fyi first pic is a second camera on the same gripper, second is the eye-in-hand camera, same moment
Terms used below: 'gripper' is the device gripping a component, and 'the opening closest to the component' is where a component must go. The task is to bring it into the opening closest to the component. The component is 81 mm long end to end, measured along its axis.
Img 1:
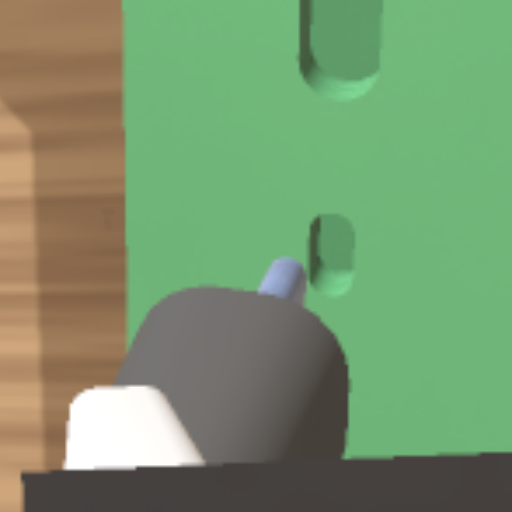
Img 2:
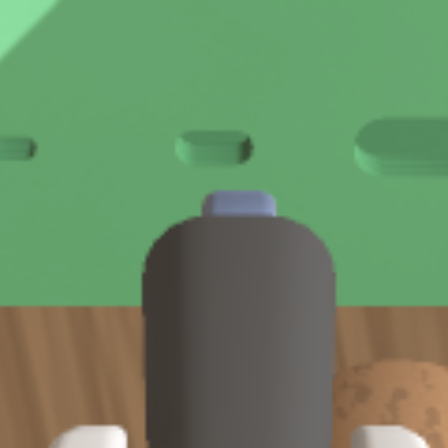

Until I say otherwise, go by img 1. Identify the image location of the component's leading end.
(287, 295)

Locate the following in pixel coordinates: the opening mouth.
(331, 255)

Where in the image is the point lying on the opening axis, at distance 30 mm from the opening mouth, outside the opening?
(243, 446)

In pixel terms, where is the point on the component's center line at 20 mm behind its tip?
(220, 433)

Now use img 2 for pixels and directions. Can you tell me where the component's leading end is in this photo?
(238, 204)

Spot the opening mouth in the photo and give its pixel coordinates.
(214, 148)

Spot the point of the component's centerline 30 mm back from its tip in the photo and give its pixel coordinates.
(238, 407)

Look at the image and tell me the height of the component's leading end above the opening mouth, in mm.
12.5 mm

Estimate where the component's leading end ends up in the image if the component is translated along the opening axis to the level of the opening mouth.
(238, 139)

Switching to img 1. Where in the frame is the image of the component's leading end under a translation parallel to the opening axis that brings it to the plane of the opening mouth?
(321, 227)

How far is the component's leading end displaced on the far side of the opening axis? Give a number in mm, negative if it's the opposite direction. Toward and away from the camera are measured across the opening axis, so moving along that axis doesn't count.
-1.9

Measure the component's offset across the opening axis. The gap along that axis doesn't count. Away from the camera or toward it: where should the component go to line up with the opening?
Away from it

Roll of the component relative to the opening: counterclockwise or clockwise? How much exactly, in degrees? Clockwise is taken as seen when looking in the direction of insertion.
0°

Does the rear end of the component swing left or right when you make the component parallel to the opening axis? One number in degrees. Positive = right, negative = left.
0

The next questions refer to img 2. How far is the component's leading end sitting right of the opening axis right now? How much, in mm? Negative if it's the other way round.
2.4

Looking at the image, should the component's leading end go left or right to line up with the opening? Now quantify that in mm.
left, 2.4 mm

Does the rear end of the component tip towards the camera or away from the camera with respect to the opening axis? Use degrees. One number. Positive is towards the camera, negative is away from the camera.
0
